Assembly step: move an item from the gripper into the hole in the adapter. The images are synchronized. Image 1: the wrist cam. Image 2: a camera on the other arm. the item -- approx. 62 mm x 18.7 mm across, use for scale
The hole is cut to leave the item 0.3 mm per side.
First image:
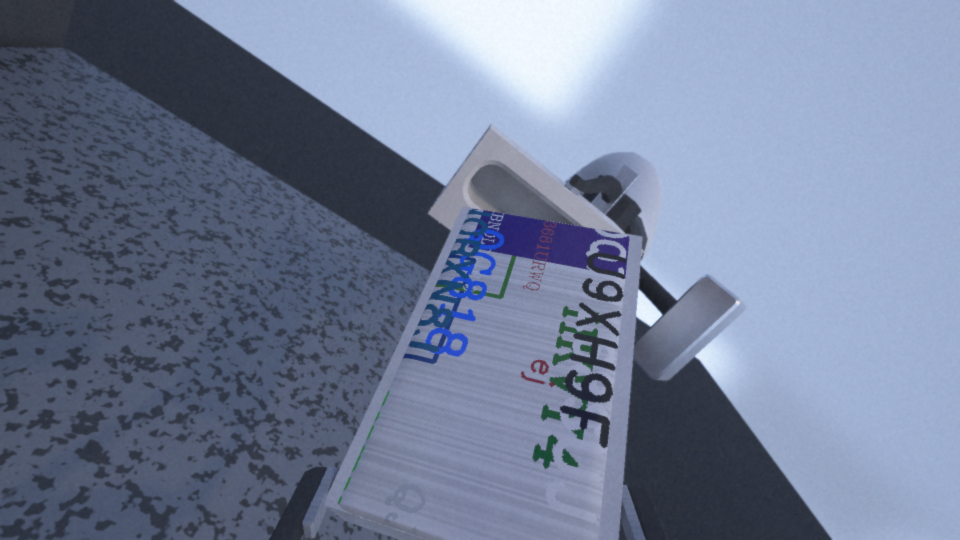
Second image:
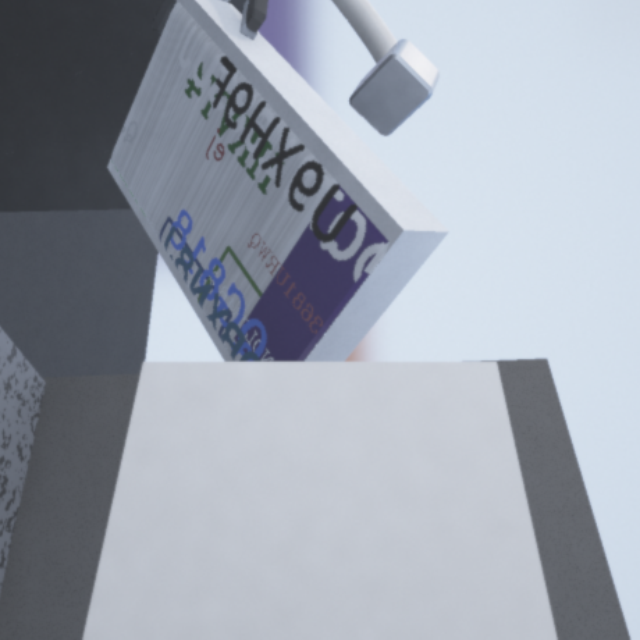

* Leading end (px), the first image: (545, 237)
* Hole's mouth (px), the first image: (531, 220)
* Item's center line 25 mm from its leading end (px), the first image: (530, 293)
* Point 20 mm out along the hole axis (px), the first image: (535, 232)
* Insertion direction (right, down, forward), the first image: [0.03, -0.35, 0.94]
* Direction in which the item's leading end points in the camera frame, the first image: [0.28, -0.74, 0.61]
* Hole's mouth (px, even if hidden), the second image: (335, 499)
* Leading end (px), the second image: (347, 333)
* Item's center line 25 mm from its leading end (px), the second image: (290, 257)
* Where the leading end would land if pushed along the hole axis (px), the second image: (353, 499)
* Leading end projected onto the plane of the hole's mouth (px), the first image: (536, 213)

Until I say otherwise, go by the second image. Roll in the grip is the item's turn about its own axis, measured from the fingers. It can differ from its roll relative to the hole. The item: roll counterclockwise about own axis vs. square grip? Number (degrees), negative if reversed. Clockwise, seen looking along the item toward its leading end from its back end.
4

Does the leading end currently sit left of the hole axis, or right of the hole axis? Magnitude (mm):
Right, 3 mm

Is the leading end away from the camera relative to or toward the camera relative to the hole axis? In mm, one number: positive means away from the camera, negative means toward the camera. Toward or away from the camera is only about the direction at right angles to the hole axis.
0

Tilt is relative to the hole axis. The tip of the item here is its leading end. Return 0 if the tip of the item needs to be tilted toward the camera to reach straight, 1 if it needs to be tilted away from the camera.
0

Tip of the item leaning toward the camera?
No

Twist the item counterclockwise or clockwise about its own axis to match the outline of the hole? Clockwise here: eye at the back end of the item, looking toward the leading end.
Clockwise

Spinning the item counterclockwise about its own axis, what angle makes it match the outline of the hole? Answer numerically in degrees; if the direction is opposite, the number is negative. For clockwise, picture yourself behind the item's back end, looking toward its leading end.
-35

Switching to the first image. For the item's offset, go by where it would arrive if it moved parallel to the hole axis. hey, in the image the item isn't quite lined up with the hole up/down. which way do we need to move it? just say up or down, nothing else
down

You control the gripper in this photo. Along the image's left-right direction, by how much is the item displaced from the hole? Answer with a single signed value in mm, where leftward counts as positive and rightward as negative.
-2 mm

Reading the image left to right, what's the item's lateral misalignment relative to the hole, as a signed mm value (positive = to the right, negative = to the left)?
+2 mm
